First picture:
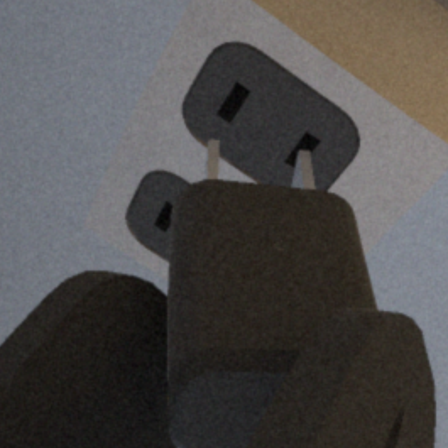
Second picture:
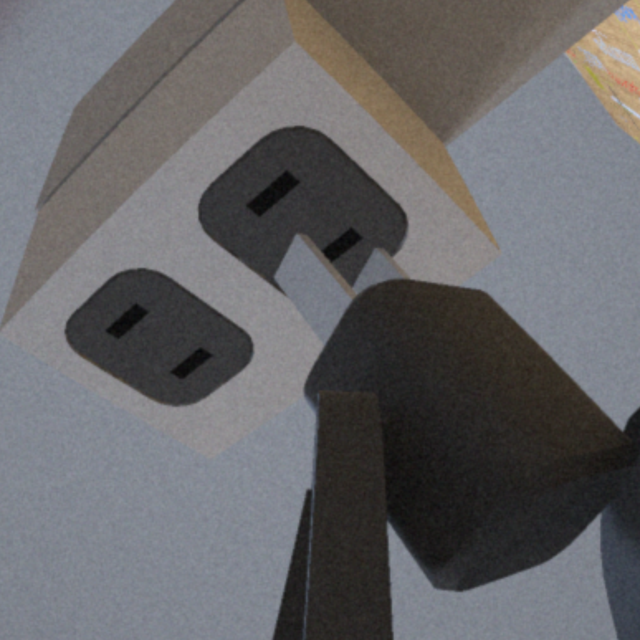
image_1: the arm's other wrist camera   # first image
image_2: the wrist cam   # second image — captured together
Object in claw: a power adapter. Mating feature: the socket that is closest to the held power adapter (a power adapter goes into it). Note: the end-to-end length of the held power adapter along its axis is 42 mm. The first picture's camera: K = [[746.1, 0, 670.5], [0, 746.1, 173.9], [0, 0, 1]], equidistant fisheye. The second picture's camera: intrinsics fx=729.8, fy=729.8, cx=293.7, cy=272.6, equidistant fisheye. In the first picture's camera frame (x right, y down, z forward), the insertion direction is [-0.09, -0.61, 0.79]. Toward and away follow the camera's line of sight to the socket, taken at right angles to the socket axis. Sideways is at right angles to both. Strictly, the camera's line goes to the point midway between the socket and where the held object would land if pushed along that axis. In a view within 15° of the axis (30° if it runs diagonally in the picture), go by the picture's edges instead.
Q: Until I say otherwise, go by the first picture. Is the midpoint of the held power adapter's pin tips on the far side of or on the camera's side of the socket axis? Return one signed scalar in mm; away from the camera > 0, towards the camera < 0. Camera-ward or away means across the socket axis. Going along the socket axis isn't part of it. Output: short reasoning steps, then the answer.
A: The first picture: tip at (255, 163), socket at (267, 127)
The second picture: tip at (329, 261), socket at (305, 222)
Let g be the gap along the axis, d the offset away from the first picture's camera, and s the offset to the right in the first picture
s ≈ 1.1 mm
In the first picture it looks 5.0 mm out along the axis: 0.66 g + 0.75 d - 0.01 s = 5.0
In the second picture it looks 2.0 mm across the axis (right is positive): -0.79 d + 0.62 s = 2.0
Solving: g = 9.5 mm, d = -1.7 mm
So: -1.7
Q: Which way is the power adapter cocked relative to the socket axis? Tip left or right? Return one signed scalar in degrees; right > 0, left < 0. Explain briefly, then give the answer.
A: Tip at (255, 163)
30 mm back along its center line: (269, 328)
If it were straight, that would be at (172, 333)
The difference has a component of 84.2 px right
At about 9.18 px/mm, that's 84.2 / 9.18 = 9.2 mm
Its rear end leans asin(9.2 / 30) = 18° that way, so its tip points left
So: -18
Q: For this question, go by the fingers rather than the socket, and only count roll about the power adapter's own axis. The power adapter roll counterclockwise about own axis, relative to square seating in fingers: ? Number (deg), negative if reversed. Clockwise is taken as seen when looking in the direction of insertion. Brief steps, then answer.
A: Across its tip, its midline runs from (205, 157) to (305, 169)
Square in the fingers, that would run from (208, 177) to (304, 148)
So it's rolled about 27° clockwise
So: -27
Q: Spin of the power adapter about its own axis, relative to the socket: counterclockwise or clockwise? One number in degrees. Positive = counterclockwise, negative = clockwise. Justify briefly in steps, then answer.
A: Across its tip, its midline runs from (205, 157) to (305, 169)
Matched to the socket, that would run from (210, 143) to (299, 182)
So it's rolled about 19° counterclockwise
So: 19
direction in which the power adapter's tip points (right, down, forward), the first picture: [-0.45, -0.58, 0.67]
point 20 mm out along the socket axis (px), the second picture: (324, 321)
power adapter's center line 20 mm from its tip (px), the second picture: (420, 369)
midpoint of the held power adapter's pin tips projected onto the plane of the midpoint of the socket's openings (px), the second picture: (320, 218)
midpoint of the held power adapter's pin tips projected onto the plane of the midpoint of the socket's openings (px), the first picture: (278, 123)
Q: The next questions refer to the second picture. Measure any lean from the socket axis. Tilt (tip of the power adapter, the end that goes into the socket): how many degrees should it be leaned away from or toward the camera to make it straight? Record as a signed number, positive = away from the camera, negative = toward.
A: 7°
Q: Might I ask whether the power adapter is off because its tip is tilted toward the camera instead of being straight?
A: Yes
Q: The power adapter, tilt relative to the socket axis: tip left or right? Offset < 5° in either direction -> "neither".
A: left
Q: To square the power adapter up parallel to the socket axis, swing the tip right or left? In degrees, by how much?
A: 21° right
